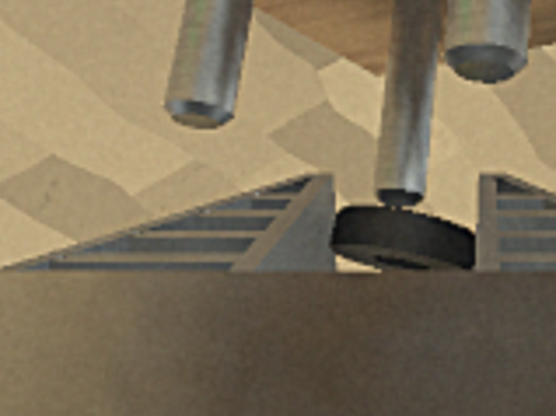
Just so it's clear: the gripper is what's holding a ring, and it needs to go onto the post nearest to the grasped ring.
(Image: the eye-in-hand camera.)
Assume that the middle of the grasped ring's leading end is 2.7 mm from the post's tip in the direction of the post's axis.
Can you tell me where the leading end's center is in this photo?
(409, 225)

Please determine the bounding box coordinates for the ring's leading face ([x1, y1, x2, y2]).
[337, 203, 481, 244]

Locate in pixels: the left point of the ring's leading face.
(337, 210)

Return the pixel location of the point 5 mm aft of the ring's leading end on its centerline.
(401, 263)

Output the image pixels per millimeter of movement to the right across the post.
7.6

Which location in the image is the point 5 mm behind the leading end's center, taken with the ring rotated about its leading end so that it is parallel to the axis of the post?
(406, 263)

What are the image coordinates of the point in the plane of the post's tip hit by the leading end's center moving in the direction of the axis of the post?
(411, 205)

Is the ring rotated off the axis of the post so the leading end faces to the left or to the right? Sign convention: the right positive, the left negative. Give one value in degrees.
7

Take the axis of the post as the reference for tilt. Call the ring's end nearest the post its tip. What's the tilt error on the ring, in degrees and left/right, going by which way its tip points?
7° right
